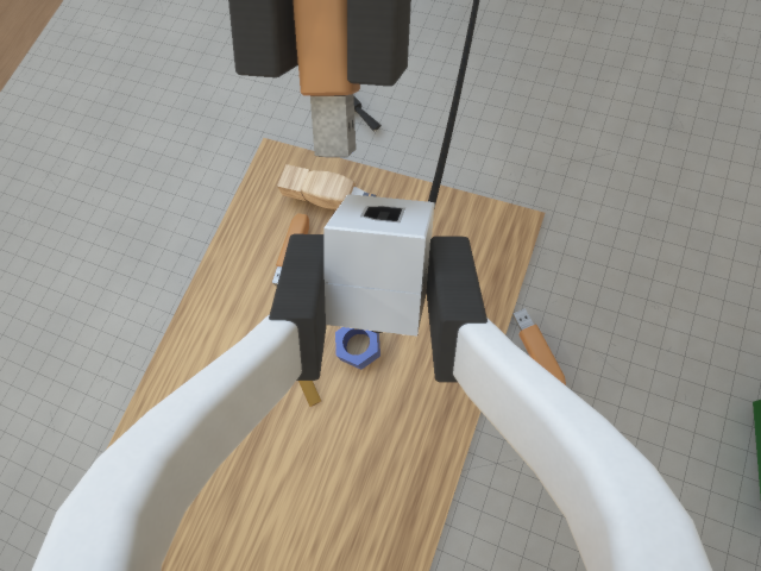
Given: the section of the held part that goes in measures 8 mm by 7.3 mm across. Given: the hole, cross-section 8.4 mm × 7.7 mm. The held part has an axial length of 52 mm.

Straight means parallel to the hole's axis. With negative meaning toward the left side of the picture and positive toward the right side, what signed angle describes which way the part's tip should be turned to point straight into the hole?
-3.9°
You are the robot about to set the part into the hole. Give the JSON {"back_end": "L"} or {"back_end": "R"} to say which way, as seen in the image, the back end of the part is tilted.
{"back_end": "L"}
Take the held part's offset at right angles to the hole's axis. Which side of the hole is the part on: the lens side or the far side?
the lens side
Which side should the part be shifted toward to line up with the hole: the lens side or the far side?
the far side
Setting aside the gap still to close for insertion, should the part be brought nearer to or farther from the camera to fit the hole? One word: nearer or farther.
farther
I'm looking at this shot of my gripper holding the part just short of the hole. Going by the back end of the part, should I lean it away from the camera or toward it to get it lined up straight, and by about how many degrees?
Toward the camera, 4.7°
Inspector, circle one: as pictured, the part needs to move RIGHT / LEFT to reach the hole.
Right
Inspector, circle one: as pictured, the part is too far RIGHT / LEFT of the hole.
Left
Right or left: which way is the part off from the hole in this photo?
It's off to the left.
